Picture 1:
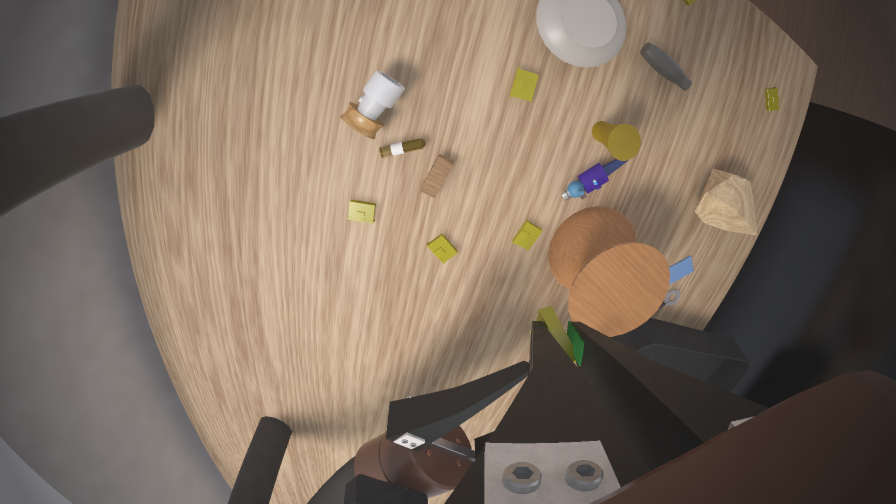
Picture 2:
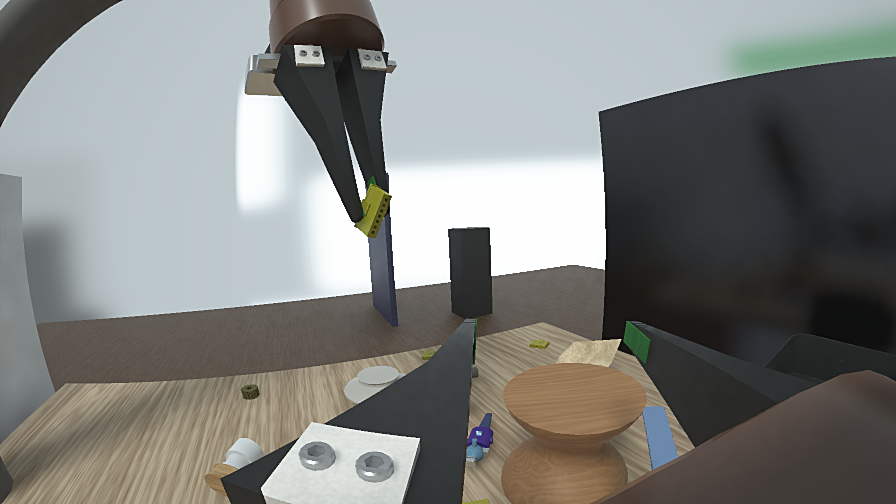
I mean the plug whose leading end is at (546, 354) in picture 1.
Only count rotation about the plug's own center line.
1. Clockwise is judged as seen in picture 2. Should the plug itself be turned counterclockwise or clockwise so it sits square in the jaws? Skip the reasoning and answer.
Counterclockwise
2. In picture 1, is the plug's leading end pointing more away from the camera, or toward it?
Away
